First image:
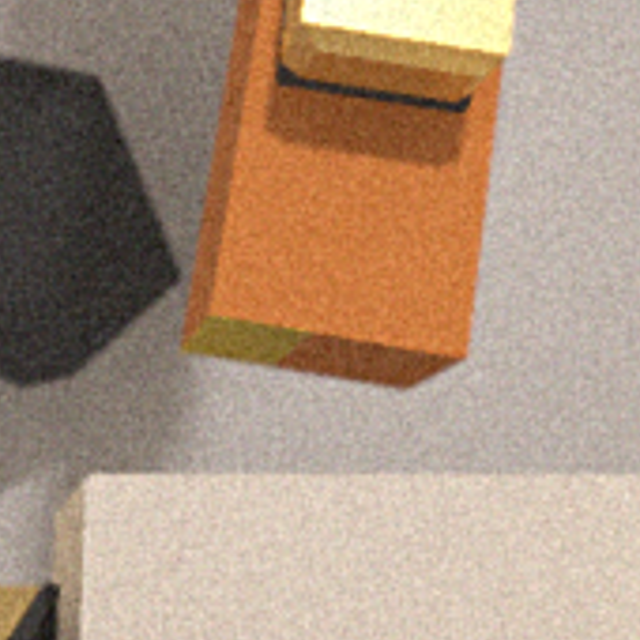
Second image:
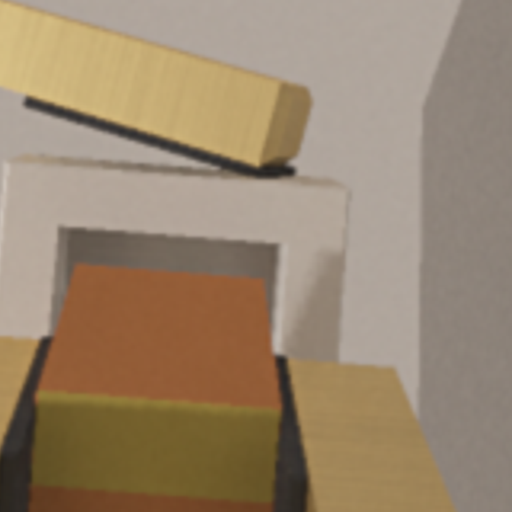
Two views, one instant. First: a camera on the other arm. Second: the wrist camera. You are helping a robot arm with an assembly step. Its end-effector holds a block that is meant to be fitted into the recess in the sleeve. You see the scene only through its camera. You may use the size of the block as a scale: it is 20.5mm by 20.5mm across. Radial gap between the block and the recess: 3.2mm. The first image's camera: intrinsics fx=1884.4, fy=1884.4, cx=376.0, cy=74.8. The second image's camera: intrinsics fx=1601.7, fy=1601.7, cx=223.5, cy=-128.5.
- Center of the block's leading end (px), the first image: (316, 355)
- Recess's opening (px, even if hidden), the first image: (323, 494)
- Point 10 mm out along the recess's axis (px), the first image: (322, 369)
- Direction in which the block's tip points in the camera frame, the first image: [-0.13, 0.94, -0.31]
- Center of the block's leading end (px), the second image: (161, 364)
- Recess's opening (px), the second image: (163, 353)
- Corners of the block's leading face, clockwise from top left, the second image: (75, 263), (263, 278), (247, 464), (60, 450)
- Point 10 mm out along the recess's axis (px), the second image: (162, 368)
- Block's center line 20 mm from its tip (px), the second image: (156, 431)
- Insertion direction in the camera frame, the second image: [-0.02, 0.14, 0.99]
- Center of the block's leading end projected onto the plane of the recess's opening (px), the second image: (163, 348)
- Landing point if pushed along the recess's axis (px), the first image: (317, 494)
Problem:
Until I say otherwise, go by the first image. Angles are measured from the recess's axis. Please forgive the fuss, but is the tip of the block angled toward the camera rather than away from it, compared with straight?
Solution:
Yes
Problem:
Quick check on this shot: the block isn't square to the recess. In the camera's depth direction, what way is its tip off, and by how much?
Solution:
Toward the camera, 2°
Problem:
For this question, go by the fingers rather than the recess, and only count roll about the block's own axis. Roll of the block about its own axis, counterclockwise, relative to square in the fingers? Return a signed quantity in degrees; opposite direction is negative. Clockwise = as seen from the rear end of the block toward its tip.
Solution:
0
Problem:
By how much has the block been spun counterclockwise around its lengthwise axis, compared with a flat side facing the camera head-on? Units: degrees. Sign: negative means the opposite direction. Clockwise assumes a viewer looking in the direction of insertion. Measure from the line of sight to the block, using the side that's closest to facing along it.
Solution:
9
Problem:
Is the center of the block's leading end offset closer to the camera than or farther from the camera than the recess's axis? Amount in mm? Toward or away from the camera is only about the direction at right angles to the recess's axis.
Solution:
0.2 mm closer
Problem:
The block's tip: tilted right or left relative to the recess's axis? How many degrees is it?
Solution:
9 degrees left
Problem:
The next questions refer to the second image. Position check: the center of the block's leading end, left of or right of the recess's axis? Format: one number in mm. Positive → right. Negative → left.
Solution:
0.0
